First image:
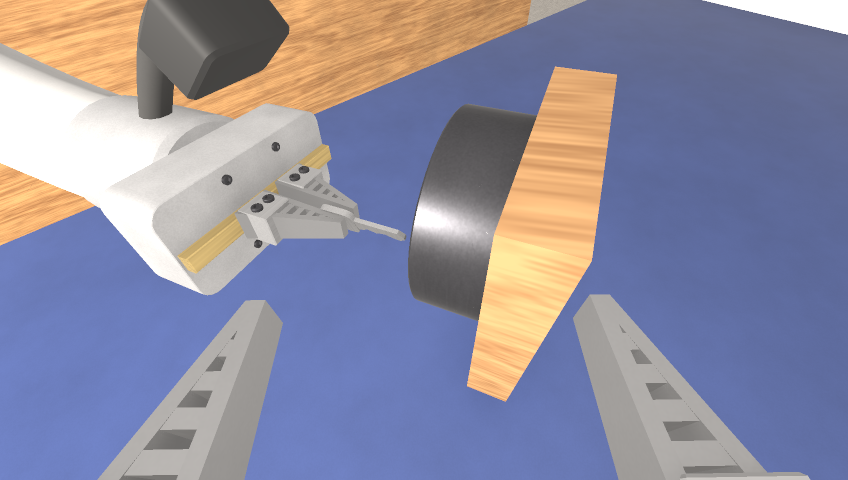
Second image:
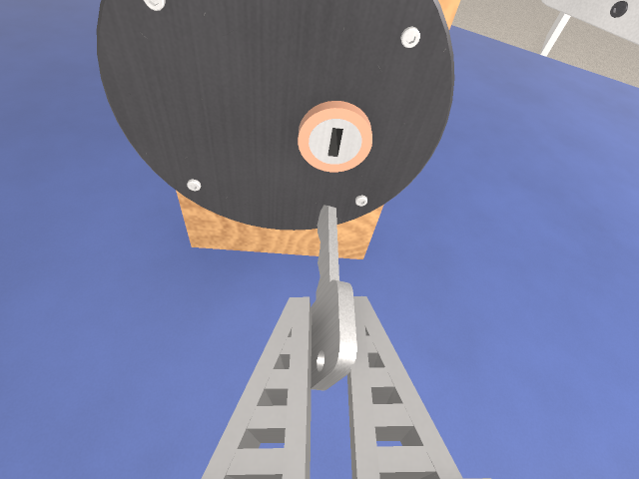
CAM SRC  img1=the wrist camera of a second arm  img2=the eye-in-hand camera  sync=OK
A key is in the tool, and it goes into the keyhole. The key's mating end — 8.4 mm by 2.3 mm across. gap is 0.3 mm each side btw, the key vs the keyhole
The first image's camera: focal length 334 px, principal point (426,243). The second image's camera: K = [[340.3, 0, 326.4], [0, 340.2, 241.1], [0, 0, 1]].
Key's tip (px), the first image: (405,237)
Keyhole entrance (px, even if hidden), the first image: (429,230)
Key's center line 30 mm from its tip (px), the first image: (351,221)
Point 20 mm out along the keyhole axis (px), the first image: (388,218)
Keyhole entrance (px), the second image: (335,142)
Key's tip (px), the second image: (326,209)
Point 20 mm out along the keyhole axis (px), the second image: (337,193)
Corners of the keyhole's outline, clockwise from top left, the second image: (332,127), (343,128), (337,156), (327,155)
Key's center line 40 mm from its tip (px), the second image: (328,353)
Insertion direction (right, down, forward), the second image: [-0.01, -0.78, 0.63]
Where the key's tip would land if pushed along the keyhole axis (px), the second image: (325,177)
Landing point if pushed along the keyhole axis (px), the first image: (430,245)

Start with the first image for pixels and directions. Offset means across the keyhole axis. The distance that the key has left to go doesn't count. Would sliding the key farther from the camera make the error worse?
Yes

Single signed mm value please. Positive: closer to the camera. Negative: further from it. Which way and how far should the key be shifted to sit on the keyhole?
10

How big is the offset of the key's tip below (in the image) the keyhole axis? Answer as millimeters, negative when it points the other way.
+6

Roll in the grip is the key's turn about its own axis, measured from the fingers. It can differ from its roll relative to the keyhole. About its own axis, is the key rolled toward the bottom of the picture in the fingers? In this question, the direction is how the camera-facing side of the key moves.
Yes

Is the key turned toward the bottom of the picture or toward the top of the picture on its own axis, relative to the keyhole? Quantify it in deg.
Down, 15°
